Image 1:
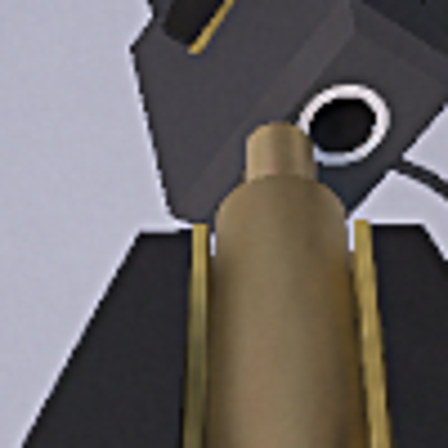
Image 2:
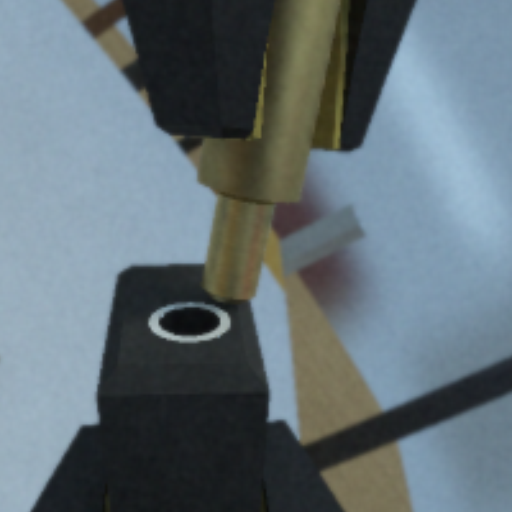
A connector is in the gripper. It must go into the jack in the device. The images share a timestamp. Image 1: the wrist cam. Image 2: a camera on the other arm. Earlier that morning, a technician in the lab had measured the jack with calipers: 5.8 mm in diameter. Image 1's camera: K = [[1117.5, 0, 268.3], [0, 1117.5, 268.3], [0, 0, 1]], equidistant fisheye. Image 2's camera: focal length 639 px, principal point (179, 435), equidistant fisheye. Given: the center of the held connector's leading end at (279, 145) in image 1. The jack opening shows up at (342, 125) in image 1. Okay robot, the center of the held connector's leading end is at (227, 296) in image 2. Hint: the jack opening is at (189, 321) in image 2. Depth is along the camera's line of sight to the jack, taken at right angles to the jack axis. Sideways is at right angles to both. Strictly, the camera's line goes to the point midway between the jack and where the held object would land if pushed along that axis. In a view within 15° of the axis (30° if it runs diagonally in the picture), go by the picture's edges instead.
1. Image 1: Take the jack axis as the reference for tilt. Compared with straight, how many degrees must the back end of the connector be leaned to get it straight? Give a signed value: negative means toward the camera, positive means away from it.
+5°
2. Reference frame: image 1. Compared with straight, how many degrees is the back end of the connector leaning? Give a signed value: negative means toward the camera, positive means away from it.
-5°
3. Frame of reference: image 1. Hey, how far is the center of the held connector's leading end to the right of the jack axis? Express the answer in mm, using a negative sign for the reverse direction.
-5
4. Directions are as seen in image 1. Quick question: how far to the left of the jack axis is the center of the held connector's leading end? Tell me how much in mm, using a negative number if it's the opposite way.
5
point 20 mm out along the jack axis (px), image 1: (419, 283)
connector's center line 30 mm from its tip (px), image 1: (286, 421)
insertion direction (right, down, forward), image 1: [-0.21, -0.64, 0.74]
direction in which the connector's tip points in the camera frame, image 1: [-0.01, -0.64, 0.77]
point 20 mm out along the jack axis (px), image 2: (186, 107)
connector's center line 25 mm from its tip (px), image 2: (275, 43)
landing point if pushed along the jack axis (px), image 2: (227, 301)
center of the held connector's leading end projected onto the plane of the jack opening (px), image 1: (278, 141)
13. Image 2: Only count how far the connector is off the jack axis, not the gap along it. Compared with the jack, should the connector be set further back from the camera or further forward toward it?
Further forward
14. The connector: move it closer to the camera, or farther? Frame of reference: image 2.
Closer
